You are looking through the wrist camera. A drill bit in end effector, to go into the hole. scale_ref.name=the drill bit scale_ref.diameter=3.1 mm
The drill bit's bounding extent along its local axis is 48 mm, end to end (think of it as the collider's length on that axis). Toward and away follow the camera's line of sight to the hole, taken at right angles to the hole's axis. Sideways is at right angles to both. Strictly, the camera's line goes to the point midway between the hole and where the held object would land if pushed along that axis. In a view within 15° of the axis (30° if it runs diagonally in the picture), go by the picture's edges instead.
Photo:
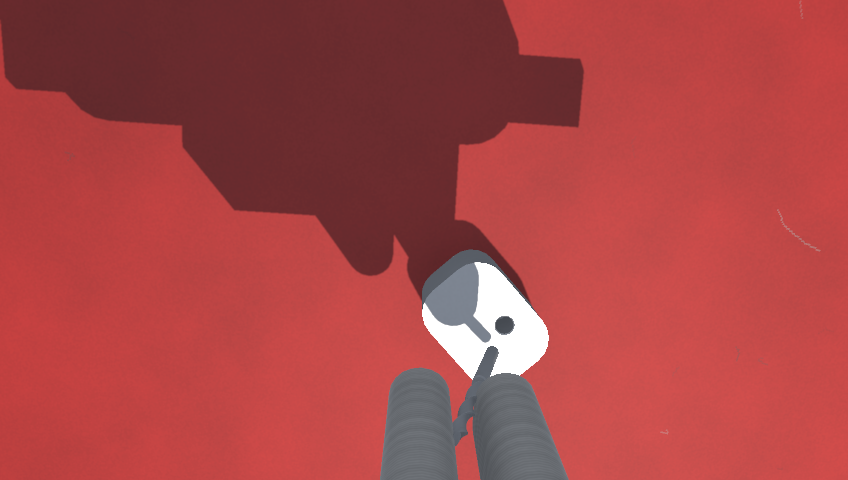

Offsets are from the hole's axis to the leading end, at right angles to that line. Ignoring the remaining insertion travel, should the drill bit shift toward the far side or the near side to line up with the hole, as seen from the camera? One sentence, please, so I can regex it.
It should shift toward the near side.
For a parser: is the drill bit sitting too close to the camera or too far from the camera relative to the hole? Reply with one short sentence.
It is too far from the camera.
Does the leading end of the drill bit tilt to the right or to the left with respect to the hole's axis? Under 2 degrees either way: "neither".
right
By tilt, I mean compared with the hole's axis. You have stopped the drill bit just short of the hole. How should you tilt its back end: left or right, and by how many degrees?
Right, 12.2°
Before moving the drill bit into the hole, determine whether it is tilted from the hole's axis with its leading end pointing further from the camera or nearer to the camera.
further
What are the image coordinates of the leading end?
(492, 351)
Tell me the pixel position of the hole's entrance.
(504, 325)
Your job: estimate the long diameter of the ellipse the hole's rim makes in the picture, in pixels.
18
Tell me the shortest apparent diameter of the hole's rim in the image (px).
17
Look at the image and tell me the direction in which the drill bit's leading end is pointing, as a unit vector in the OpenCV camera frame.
[0.24, -0.11, 0.96]
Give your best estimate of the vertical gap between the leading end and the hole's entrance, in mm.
4
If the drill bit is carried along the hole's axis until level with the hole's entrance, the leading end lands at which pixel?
(490, 345)
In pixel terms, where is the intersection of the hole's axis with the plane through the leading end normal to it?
(507, 331)
